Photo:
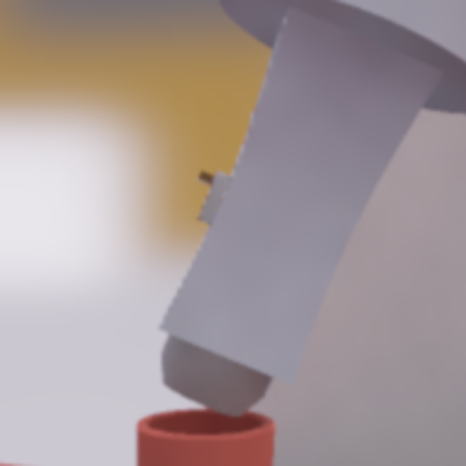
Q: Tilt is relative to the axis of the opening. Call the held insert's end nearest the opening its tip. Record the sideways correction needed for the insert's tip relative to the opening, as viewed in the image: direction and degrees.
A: Right, 23°
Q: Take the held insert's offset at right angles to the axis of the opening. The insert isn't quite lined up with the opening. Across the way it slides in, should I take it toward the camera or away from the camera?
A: toward
